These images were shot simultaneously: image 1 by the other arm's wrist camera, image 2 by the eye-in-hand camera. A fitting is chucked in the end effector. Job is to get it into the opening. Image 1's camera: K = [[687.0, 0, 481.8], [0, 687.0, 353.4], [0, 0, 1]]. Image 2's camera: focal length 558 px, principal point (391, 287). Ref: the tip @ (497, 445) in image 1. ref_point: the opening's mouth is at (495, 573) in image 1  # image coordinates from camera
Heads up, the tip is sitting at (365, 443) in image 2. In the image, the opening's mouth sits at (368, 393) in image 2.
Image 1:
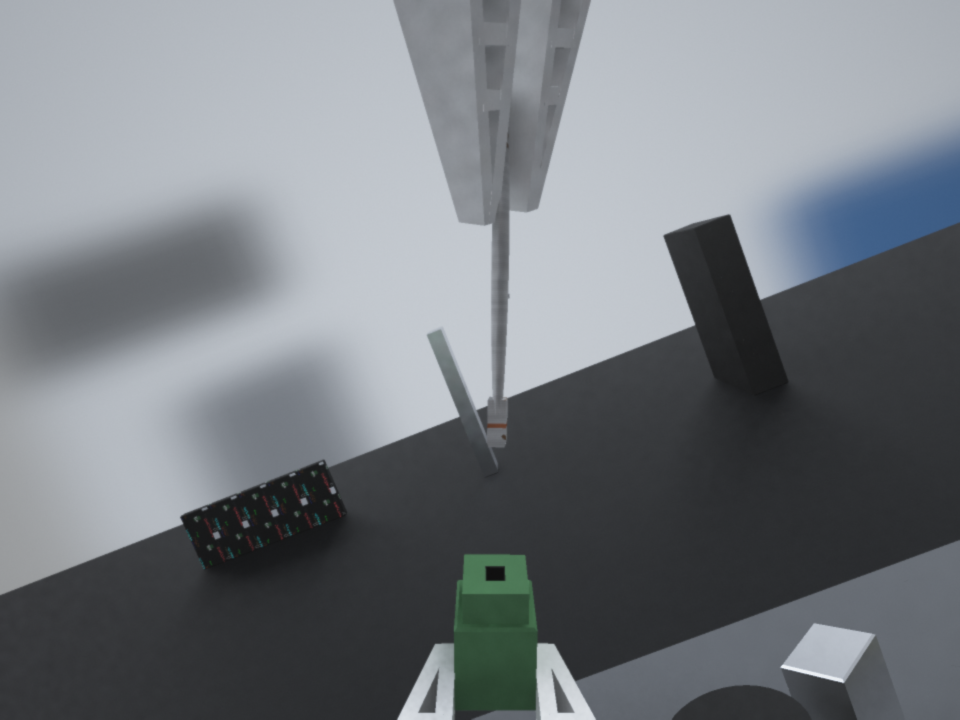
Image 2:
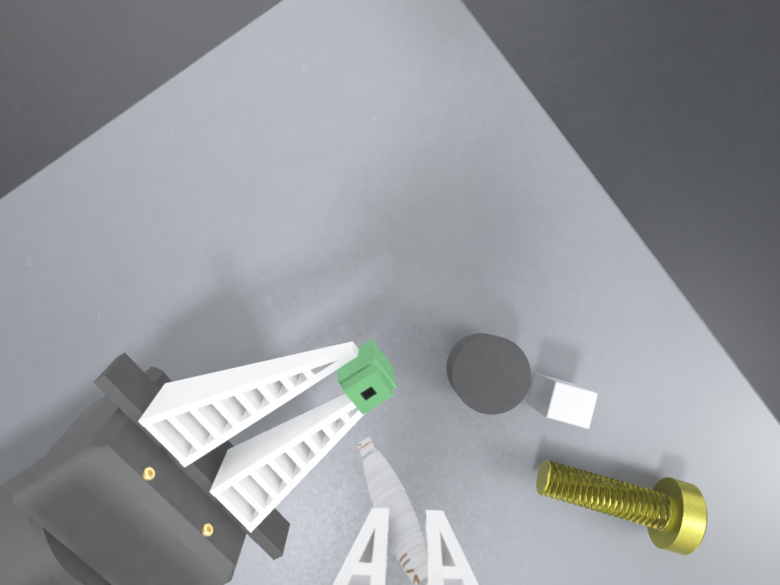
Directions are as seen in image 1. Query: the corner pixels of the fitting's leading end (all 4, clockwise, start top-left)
(489, 442), (505, 443), (504, 447), (488, 447)

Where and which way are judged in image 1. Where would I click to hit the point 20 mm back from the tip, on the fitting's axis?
(499, 330)

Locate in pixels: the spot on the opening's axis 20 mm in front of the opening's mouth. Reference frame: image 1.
(495, 475)

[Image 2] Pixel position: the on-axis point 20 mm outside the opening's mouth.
(372, 424)

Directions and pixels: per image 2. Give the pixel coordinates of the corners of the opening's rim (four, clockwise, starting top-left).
(360, 393), (371, 386), (376, 393), (365, 400)

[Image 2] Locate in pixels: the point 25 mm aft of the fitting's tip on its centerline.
(384, 488)

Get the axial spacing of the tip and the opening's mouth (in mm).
27.1 mm

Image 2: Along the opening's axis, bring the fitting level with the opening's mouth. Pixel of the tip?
(361, 398)

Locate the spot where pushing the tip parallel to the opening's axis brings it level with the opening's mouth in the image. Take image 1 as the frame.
(496, 582)

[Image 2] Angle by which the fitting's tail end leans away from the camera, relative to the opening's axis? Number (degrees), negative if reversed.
-4.5

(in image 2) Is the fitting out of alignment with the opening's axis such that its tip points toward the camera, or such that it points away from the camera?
Away

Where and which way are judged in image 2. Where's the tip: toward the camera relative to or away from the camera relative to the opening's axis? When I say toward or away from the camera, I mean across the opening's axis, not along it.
Away

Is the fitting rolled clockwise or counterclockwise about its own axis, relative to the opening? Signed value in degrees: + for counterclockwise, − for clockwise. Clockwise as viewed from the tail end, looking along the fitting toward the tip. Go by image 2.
-4.3

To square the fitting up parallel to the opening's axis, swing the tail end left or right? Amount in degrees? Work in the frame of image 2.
Left, 9.7 degrees

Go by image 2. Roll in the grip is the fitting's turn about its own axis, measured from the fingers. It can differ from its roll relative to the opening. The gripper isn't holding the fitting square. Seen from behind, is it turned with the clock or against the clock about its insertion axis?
It's turned against the clock.

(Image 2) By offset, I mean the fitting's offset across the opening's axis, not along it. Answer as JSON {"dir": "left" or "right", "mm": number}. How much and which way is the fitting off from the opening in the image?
{"dir": "left", "mm": 2.7}

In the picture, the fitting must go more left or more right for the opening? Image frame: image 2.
More right

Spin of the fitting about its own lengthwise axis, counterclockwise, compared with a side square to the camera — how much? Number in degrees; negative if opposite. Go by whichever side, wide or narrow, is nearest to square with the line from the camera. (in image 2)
10.0
